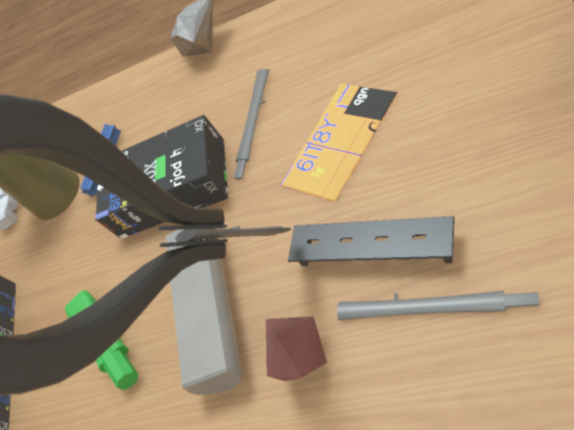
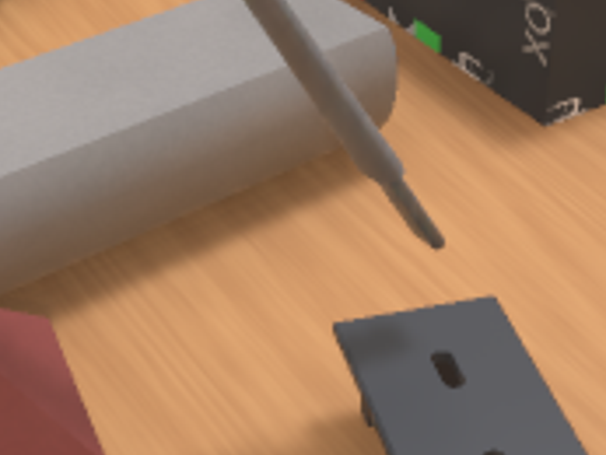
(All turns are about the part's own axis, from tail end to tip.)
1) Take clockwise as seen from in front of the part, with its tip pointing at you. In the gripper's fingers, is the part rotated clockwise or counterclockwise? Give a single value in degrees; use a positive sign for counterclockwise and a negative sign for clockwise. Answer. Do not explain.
-16
